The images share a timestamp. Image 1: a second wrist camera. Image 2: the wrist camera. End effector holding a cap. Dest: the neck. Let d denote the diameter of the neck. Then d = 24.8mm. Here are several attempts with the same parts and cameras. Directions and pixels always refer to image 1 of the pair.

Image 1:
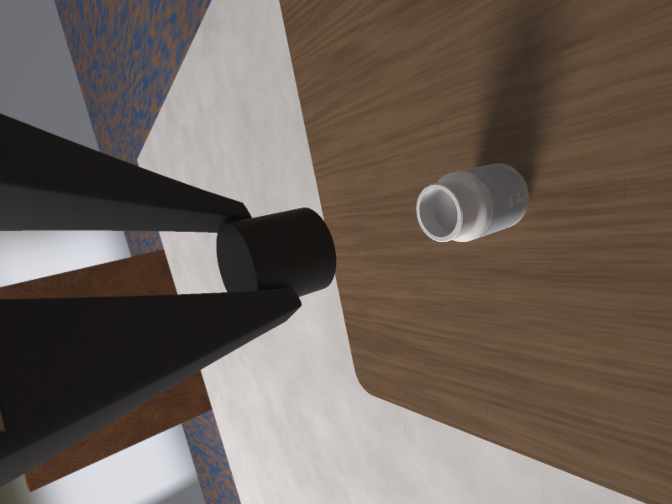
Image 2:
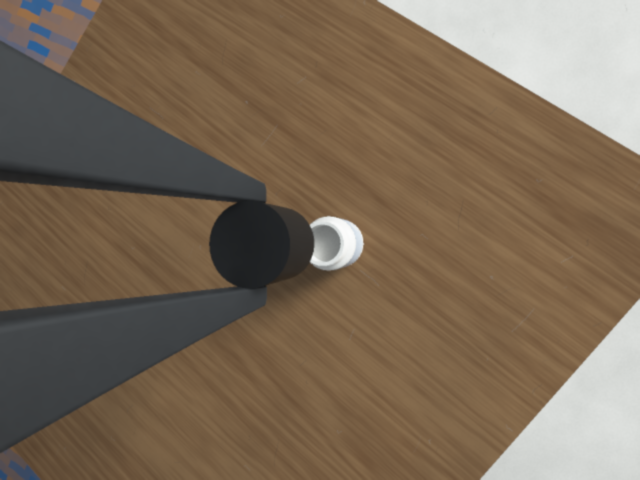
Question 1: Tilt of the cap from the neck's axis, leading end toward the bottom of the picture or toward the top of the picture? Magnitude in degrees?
down, 1°

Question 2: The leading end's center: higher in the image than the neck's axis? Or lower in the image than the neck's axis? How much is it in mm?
0.0 mm

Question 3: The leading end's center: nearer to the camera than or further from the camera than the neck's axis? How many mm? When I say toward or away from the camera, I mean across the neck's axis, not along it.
0.0 mm

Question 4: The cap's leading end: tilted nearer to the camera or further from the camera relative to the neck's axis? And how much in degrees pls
0°
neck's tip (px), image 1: [437, 213]

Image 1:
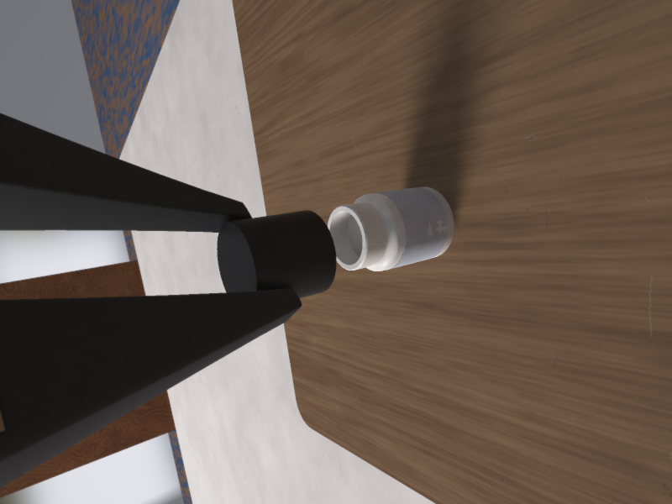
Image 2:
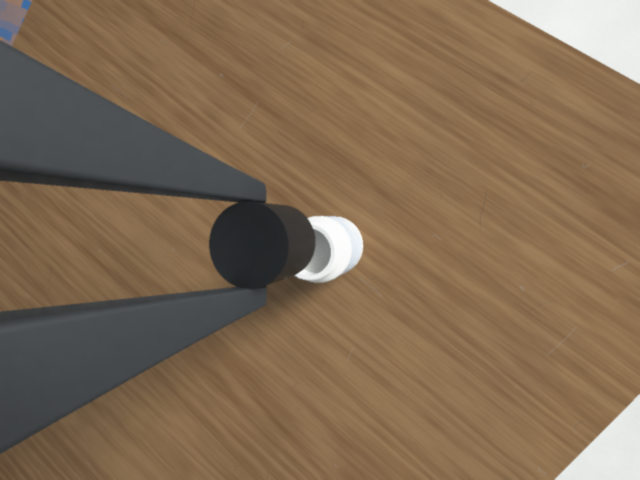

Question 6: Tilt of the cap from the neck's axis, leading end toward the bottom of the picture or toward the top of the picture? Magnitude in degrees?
0°

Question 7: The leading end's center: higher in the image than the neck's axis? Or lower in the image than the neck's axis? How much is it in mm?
lower, 2.4 mm

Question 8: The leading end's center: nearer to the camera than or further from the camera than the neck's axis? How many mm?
nearer, 6.6 mm

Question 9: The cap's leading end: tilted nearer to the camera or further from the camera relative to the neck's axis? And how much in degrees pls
0°
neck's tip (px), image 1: [345, 238]
